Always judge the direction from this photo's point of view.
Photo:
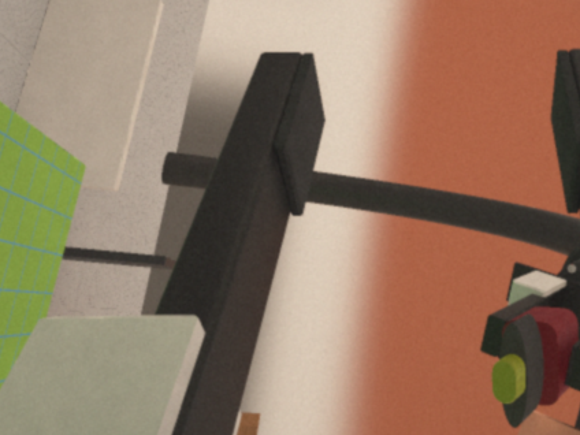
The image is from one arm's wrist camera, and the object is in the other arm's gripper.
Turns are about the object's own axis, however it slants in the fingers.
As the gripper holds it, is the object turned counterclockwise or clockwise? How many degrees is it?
15° counterclockwise
